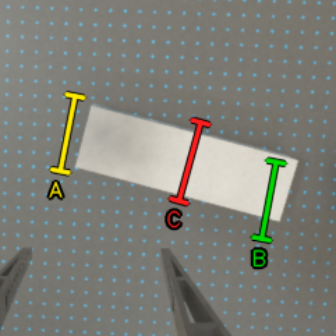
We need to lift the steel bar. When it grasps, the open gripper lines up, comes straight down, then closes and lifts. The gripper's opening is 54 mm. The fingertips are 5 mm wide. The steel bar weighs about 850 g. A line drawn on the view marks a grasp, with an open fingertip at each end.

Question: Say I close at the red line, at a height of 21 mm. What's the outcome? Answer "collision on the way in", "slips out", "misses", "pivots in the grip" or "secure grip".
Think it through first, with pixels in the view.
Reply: Open fingertips: (179, 200) and (200, 122)
Way in: clear.
Between the pads: nothing. They close 2 mm short of it.
Answer: misses
